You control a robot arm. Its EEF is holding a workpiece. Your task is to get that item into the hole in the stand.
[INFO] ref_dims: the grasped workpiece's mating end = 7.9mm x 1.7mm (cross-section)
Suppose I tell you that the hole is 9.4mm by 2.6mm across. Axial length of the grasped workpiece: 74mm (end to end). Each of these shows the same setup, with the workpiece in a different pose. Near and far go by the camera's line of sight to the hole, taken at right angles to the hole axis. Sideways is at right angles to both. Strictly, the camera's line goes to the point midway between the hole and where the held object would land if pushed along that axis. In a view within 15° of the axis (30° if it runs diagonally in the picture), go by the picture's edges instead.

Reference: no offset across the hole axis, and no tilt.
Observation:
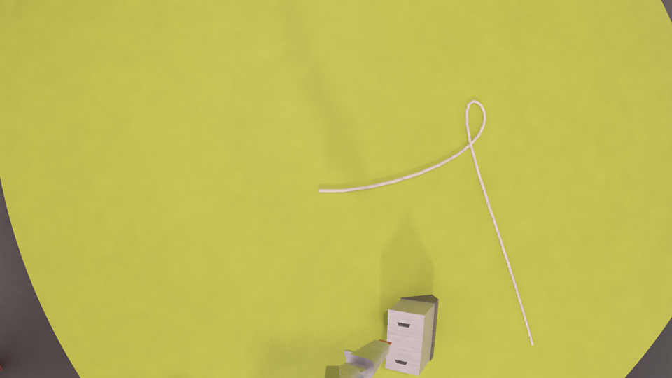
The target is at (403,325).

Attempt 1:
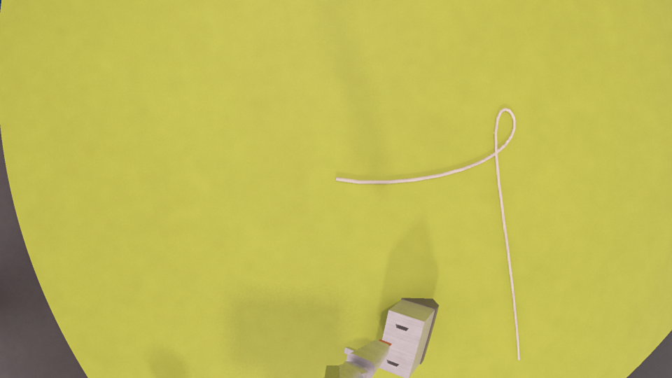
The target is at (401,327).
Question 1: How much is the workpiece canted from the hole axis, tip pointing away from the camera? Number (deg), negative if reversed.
0

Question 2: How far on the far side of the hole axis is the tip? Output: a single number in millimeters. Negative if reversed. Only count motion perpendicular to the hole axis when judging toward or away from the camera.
-0.2

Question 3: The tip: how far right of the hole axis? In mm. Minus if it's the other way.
-0.3

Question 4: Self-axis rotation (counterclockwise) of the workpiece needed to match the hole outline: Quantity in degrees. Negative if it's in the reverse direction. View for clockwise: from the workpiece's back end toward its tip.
0

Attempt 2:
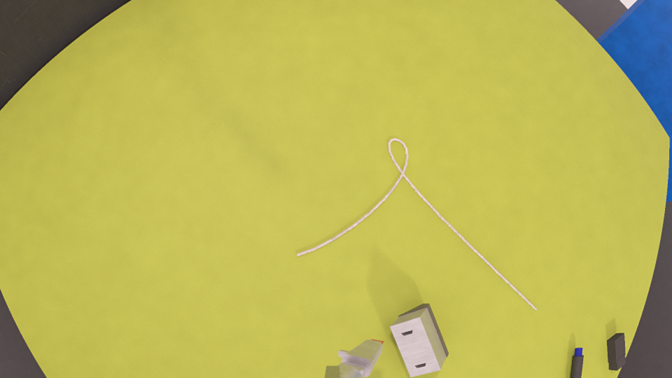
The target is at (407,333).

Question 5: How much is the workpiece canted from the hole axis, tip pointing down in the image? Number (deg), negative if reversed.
-2

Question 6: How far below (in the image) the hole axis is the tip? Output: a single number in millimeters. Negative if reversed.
-15.6

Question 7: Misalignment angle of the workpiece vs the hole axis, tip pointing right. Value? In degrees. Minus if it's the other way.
-1

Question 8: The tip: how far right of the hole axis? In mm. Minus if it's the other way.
-3.1

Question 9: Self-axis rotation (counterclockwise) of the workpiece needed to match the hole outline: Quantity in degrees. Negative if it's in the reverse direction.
26

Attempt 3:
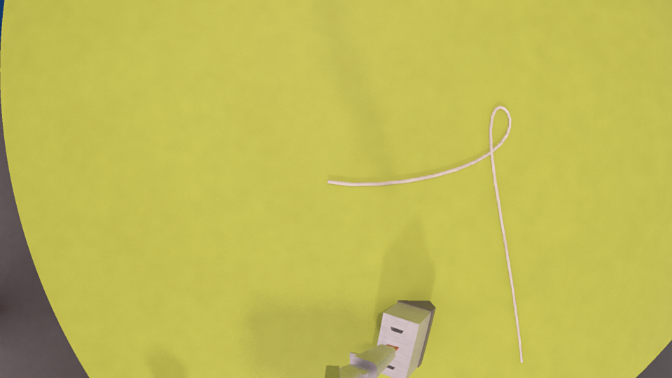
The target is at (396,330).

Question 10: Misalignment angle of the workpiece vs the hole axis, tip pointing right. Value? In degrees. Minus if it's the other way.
4

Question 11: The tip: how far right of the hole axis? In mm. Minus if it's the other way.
6.0

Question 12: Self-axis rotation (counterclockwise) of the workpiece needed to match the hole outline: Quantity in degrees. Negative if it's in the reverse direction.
-8

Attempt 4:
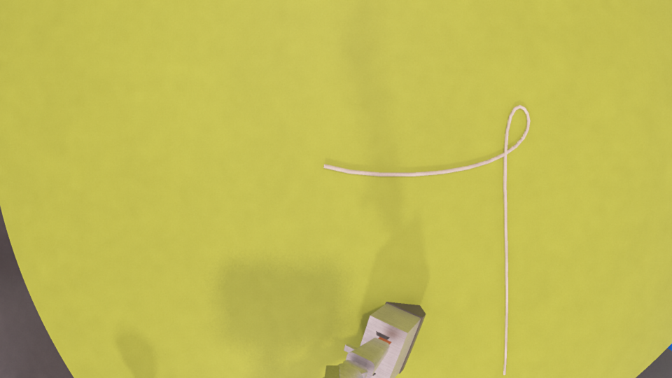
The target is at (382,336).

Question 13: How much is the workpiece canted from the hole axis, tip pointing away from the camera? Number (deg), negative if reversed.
0

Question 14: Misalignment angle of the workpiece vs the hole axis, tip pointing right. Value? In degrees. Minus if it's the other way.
-1

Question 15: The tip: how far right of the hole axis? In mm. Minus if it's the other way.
3.2

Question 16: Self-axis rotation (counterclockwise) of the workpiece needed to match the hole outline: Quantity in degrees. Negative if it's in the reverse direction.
-3

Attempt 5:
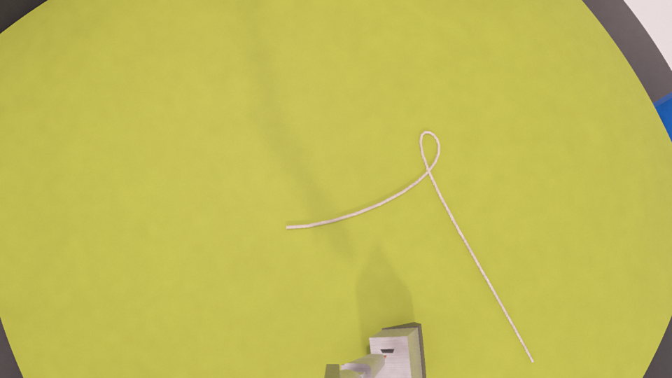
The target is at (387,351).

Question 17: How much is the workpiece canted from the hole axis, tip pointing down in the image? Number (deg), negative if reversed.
0

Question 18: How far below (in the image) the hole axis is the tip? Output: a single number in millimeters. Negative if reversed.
0.4

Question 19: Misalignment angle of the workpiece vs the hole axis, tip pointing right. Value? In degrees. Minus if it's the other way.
0

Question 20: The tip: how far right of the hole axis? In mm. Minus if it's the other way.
-0.2

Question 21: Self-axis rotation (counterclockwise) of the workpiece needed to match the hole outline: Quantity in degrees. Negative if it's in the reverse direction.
0

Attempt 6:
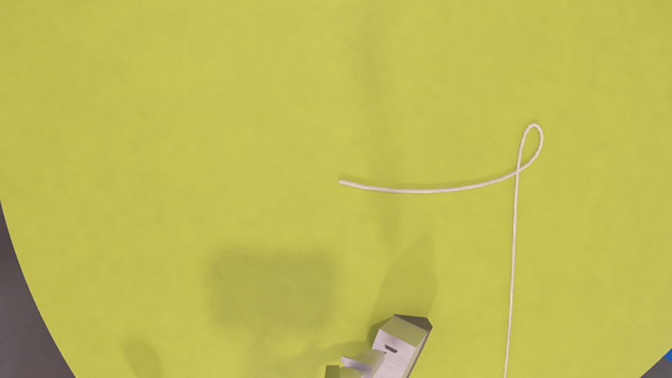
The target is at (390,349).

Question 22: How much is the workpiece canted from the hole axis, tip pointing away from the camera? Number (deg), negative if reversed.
8

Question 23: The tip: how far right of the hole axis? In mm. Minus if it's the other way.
-3.1

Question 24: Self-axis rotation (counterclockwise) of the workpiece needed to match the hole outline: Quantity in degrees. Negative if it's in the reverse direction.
-15

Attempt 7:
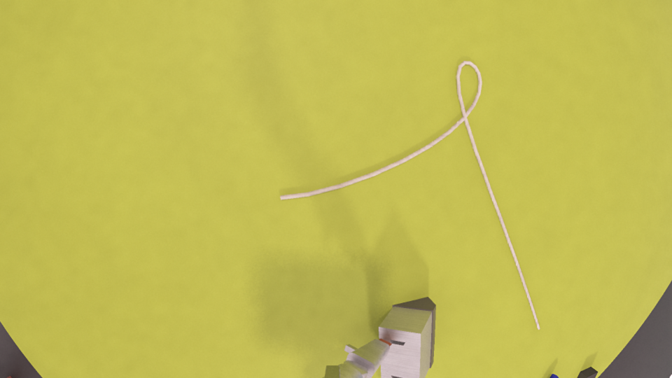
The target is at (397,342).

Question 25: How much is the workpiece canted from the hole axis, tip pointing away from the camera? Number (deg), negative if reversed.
9

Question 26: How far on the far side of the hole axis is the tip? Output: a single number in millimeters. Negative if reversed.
3.5

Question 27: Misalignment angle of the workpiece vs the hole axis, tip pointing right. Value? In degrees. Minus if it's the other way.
7

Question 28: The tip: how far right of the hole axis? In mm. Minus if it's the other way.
-5.9

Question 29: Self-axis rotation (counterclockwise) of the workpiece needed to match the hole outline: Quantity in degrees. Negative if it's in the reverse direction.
15
